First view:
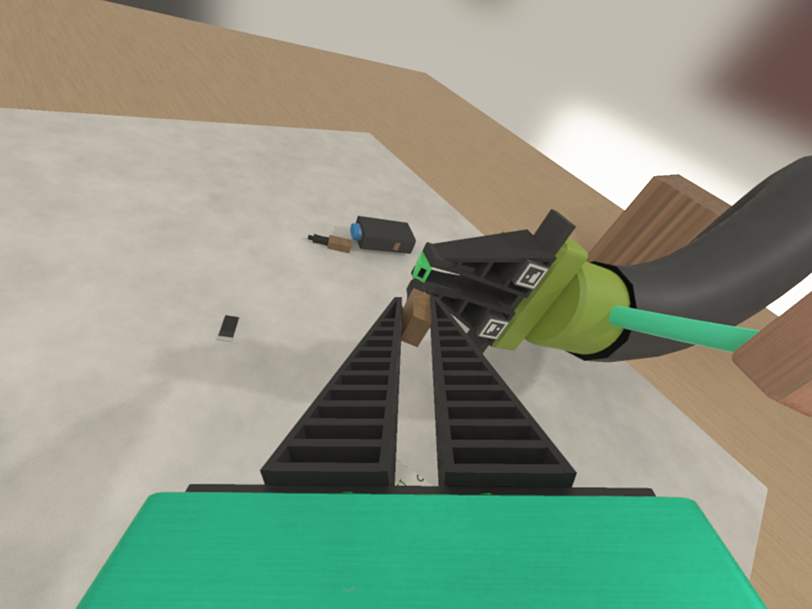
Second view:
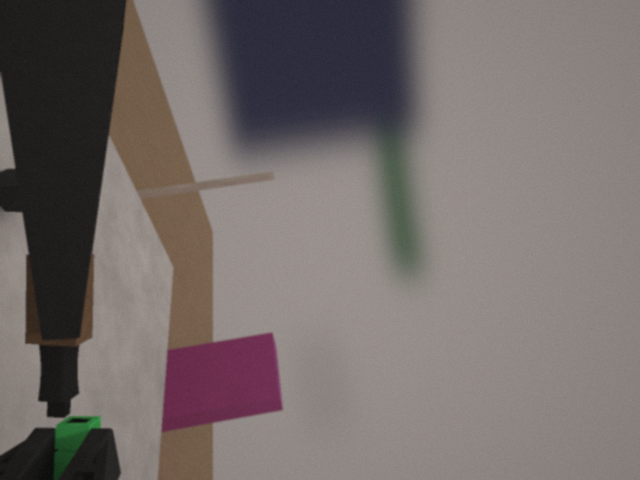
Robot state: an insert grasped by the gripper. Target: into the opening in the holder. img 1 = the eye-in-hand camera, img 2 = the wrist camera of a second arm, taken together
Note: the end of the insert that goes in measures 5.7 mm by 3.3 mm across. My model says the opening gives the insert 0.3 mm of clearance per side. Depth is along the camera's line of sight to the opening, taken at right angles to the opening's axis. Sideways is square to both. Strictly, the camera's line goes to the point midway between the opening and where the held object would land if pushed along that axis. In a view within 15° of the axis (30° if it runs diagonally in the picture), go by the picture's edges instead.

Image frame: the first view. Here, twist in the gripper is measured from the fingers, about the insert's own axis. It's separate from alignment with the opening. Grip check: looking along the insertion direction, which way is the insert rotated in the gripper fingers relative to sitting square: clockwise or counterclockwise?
Clockwise
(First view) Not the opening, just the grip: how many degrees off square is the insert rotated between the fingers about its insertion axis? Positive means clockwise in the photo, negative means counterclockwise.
26.4°
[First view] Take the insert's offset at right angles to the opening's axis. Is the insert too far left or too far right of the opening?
left
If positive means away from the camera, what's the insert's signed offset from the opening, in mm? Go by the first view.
+6.5 mm
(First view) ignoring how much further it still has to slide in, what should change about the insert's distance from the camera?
make it closer
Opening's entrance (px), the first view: (421, 273)
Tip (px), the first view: (415, 282)
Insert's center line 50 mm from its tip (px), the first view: (415, 330)
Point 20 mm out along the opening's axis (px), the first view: (418, 288)
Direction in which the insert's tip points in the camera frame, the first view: [0.02, -0.51, 0.86]
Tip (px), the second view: (58, 415)
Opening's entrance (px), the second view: (79, 420)
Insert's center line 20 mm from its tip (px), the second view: (59, 353)
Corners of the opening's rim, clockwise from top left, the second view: (65, 422), (72, 418), (92, 418), (86, 422)
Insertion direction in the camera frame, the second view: [-0.01, 1.00, -0.04]
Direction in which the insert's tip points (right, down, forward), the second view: [-0.05, 1.00, 0.06]
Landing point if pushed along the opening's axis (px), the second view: (58, 419)
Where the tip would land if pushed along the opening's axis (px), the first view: (415, 281)
